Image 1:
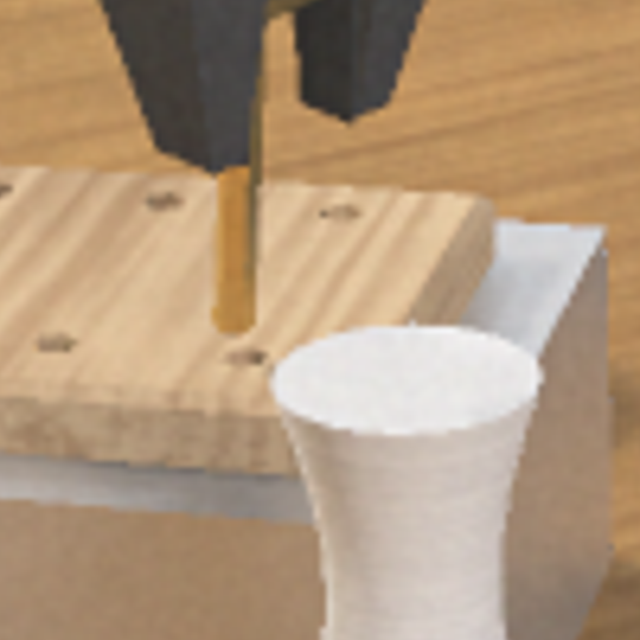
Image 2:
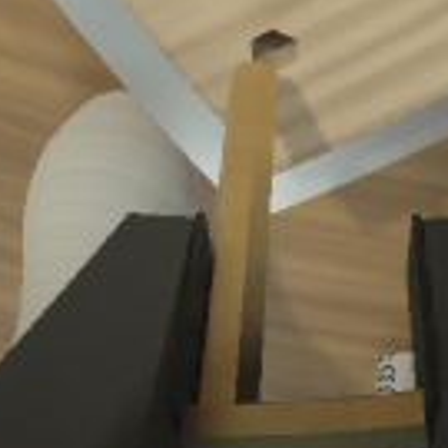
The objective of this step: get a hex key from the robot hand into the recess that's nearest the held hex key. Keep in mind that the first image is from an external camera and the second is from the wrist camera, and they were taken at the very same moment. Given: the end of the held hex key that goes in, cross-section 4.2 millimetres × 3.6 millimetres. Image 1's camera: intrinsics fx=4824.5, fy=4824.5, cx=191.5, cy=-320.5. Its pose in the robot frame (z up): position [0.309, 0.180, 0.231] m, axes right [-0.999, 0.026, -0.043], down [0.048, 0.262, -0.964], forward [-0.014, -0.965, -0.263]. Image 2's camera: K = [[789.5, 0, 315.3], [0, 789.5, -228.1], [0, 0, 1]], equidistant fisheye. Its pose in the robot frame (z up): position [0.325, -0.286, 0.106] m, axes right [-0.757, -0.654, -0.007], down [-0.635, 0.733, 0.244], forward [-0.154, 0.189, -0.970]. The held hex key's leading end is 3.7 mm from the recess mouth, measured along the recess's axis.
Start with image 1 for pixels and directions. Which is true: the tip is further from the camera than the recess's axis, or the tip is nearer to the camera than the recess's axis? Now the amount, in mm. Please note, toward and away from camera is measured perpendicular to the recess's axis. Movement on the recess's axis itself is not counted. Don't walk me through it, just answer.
Nearer, 1.2 mm
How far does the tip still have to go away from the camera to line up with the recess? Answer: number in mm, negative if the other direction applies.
1.2
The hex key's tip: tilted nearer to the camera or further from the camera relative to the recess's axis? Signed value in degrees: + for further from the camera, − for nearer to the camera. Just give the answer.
4
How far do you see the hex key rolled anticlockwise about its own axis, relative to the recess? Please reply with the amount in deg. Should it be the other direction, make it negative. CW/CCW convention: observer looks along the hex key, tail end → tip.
-22
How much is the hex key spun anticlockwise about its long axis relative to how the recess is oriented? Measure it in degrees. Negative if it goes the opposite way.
-22
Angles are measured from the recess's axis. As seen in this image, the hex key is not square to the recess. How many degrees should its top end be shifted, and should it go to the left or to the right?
4 degrees, to the left
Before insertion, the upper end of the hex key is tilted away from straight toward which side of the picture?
Right
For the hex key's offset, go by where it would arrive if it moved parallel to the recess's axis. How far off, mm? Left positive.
0.9 mm
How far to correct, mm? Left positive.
-0.9 mm
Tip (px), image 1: x=233, y=327
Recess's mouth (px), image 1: x=244, y=357
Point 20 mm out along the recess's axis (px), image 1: x=236, y=163
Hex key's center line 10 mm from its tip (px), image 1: x=237, y=233
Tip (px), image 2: x=254, y=75
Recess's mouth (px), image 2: x=274, y=50
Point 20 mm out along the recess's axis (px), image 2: x=259, y=205
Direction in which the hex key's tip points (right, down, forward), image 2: [0.00, -0.34, 0.94]
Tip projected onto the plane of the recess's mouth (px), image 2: x=257, y=52
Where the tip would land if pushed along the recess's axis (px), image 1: x=235, y=363
